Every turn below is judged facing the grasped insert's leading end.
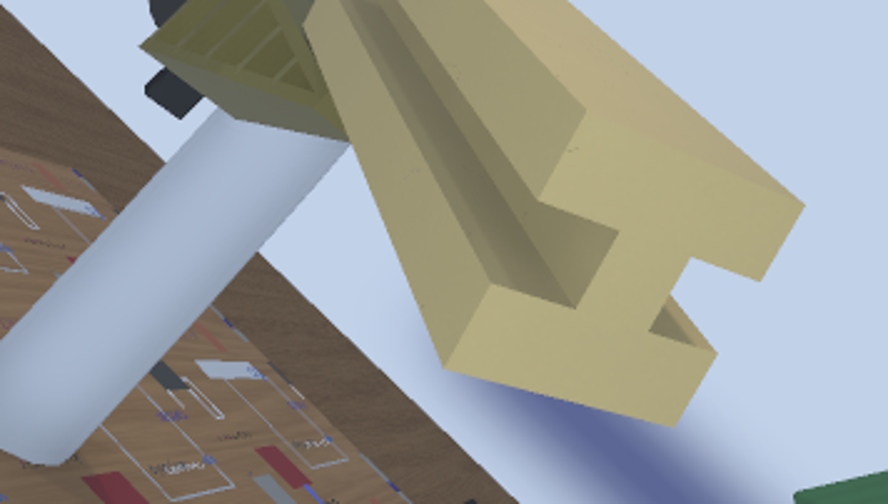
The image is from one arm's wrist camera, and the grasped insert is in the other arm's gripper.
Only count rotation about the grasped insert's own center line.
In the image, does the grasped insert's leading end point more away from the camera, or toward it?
toward

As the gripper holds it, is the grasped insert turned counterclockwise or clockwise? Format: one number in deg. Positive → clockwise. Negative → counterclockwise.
-18
